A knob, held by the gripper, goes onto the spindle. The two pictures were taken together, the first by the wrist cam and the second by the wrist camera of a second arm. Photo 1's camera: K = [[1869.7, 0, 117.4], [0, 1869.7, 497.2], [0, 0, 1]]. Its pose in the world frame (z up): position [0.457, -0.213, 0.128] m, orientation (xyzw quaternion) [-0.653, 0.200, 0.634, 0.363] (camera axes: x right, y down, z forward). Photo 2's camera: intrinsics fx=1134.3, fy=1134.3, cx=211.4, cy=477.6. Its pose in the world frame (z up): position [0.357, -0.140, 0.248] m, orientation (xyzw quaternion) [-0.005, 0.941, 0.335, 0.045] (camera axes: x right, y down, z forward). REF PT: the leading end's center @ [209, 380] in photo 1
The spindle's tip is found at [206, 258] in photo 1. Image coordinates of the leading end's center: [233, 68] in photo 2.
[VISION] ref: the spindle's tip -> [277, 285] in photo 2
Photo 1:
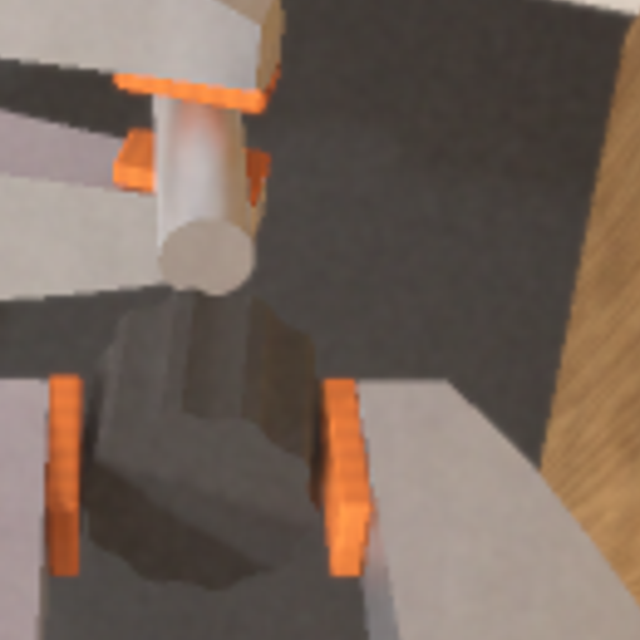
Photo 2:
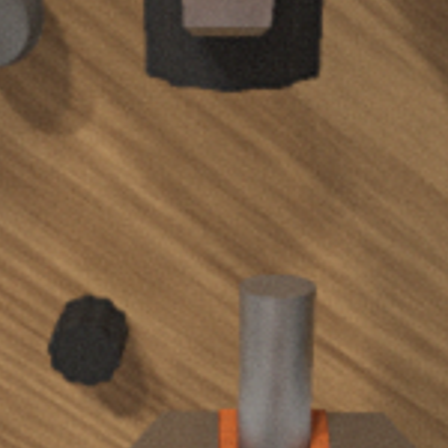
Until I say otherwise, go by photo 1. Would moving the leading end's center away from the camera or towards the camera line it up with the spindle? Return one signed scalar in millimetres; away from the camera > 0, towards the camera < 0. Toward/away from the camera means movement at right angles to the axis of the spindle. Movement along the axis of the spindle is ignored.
+5.2

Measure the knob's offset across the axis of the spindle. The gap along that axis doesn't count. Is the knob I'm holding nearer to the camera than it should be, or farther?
It's nearer than it should be.

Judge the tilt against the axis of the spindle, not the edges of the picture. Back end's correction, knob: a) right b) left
a

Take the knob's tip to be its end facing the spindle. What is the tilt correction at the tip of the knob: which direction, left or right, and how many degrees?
Left, 6°

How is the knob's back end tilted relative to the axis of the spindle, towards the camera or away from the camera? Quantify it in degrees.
1° towards
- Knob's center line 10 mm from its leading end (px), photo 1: [200, 466]
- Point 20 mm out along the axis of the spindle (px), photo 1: [215, 405]
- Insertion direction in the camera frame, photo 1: [0.00, -0.69, 0.73]
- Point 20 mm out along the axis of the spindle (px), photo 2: [282, 97]
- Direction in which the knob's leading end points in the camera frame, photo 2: [0.00, 0.83, 0.55]
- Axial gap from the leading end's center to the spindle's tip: 22.9 mm
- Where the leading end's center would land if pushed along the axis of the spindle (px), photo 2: [231, 288]
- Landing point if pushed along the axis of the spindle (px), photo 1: [199, 210]

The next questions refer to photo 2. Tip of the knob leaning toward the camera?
No

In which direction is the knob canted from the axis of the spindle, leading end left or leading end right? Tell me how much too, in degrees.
0°

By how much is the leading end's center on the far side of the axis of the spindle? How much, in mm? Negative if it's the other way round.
-1.1

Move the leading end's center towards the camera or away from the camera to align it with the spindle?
Away
